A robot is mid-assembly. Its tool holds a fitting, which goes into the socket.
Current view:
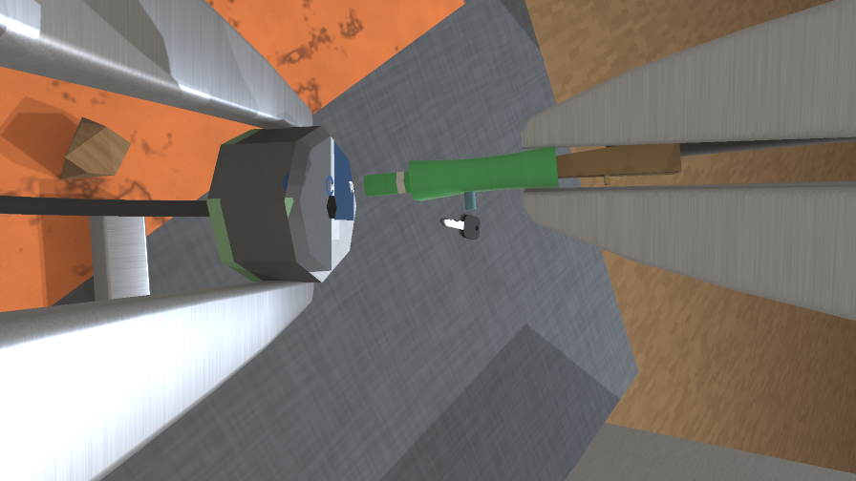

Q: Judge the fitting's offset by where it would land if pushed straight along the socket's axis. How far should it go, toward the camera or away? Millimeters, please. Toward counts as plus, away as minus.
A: -6 mm
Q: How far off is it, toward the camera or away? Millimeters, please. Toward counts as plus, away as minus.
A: +6 mm
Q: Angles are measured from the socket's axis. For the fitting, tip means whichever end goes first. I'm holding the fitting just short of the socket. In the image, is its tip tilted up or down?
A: Down
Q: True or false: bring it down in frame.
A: True
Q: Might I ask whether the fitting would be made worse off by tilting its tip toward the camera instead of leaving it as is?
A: Yes
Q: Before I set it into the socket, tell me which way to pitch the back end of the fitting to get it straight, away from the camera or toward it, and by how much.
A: Toward the camera by 5°
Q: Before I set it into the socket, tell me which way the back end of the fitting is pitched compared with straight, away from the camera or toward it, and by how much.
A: Away from the camera by 5°
